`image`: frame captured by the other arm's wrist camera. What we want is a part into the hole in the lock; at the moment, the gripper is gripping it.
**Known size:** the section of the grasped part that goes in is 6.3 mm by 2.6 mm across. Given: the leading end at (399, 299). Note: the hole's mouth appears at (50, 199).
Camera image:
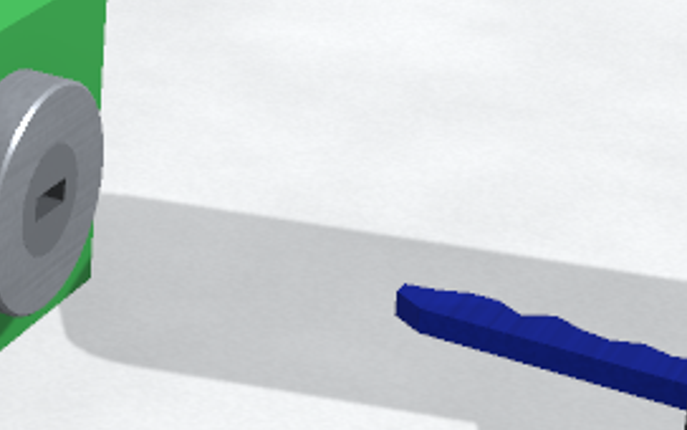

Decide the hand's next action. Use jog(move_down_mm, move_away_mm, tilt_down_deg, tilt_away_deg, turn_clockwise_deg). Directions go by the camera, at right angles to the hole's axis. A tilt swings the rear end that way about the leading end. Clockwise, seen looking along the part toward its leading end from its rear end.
jog(0.0, 0.0, 0, 0, 0)

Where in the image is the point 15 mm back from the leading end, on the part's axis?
(561, 344)

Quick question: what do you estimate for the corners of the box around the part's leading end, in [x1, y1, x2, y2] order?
[394, 283, 404, 314]

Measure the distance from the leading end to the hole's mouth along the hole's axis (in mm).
37

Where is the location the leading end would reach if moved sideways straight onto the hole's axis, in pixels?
(399, 298)

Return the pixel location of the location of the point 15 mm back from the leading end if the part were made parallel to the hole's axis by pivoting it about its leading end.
(561, 344)
